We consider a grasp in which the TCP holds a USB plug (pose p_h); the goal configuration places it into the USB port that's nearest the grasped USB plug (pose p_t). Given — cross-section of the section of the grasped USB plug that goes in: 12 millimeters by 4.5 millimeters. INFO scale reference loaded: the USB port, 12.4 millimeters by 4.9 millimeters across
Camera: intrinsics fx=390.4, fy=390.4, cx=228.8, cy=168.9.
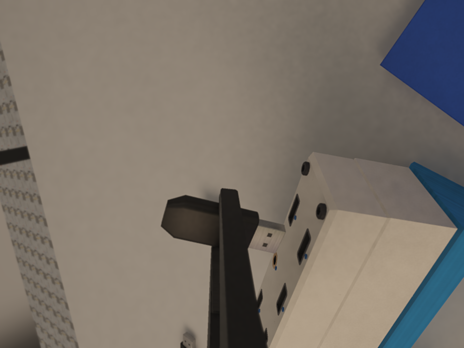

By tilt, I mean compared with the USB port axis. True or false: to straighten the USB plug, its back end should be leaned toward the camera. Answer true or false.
false
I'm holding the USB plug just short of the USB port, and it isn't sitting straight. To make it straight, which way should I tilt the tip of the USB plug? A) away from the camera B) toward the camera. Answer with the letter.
B
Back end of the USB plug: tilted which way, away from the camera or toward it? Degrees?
Toward the camera, 3°
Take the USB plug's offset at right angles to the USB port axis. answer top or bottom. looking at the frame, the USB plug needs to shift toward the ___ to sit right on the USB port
bottom
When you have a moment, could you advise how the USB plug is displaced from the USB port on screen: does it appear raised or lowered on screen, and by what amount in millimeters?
Raised, 1.6 mm
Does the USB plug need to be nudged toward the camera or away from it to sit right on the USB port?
Toward it
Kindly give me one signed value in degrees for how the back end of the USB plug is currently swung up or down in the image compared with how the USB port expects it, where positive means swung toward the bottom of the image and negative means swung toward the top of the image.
-4°
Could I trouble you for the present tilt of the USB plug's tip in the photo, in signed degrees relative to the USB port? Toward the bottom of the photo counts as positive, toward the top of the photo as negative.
+4°
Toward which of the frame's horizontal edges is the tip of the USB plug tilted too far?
Toward the bottom edge
